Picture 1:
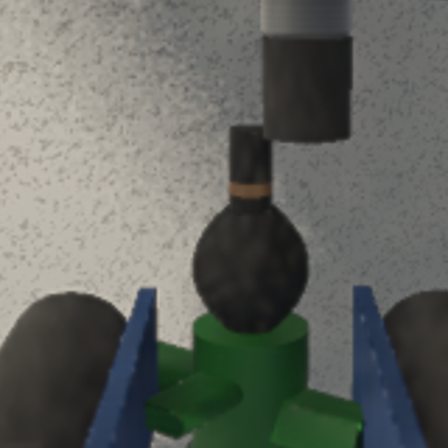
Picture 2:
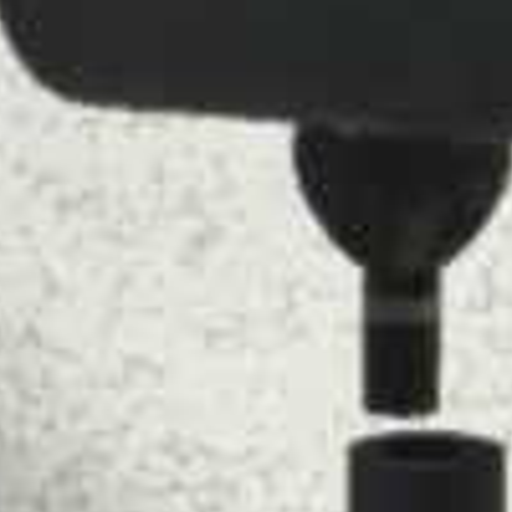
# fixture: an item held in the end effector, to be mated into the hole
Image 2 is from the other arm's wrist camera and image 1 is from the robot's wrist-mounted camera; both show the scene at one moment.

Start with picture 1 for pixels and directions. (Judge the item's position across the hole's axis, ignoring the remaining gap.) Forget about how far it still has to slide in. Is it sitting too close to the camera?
No
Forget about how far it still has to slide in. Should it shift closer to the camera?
Yes
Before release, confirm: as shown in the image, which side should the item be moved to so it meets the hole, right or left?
Right
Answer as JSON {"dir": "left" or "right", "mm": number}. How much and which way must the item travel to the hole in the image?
{"dir": "right", "mm": 4}
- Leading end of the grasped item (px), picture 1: [251, 127]
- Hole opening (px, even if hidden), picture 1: [306, 135]
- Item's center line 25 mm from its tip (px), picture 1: [250, 413]
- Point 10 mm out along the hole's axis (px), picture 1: [306, 259]
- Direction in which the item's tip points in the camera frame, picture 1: [0.00, -0.99, -0.15]
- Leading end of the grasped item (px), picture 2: [400, 410]
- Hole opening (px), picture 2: [426, 449]
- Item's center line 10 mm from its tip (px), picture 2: [402, 192]
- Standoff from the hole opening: 0 mm
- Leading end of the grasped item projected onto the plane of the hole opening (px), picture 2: [400, 413]
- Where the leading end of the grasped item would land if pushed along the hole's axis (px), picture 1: [250, 125]
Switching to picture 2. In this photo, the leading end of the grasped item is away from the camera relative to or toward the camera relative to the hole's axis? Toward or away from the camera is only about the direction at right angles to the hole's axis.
Away
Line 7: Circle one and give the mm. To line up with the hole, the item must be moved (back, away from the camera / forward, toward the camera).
Forward, toward the camera, 6 mm
